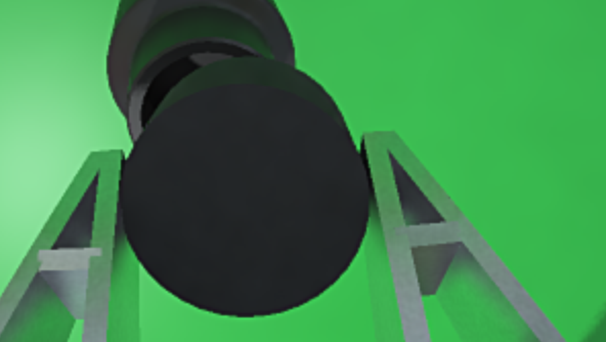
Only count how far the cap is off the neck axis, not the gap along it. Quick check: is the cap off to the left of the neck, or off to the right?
It's off to the right.
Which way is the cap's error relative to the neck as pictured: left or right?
Right
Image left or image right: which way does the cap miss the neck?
Image right
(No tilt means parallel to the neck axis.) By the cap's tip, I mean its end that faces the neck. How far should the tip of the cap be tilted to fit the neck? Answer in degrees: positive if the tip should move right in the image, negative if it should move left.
-6°
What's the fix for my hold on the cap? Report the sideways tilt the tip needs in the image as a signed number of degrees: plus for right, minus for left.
-6°
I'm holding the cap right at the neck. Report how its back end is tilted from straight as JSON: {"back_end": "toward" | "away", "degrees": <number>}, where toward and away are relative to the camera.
{"back_end": "toward", "degrees": 12}
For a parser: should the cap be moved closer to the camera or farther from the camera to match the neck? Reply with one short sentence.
It should be moved closer to the camera.
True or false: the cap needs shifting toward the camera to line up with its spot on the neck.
True
